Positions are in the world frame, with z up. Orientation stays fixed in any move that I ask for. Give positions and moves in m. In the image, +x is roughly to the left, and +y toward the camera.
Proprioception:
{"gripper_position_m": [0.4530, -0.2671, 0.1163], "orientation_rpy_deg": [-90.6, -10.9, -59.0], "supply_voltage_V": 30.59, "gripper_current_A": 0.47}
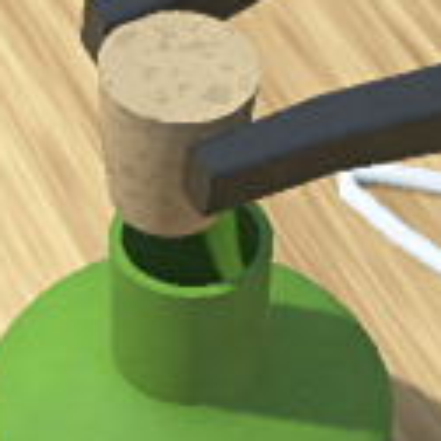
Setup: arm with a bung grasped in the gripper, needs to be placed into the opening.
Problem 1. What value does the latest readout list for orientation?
[-90.6, -10.9, -59.0]
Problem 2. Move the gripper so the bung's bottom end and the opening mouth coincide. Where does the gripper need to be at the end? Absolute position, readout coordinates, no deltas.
[0.4491, -0.2692, 0.1038]
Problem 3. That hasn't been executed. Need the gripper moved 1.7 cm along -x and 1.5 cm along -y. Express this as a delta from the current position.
[-0.0170, -0.0150, 0.0000]
